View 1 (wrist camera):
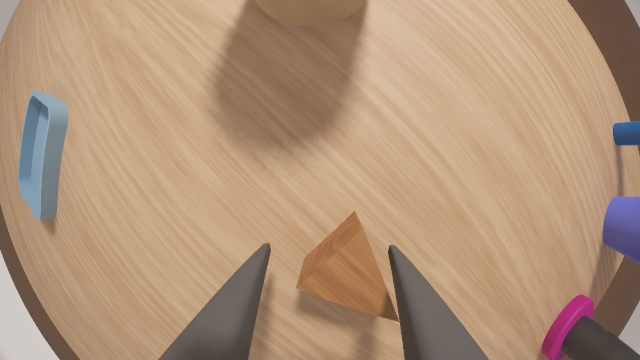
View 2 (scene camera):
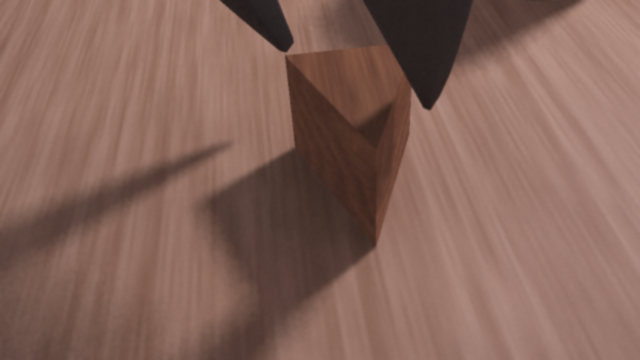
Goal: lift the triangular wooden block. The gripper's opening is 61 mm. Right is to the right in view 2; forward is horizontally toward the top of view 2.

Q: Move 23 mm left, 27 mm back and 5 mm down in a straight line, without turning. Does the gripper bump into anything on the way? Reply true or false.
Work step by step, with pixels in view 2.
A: Path of the gripper's tip: (354, 72) to (288, 133)
Height above the table: 30 mm to 25 mm
After 12 mm, a finger hits the triangular wooden block at (390, 108).
Answer: true
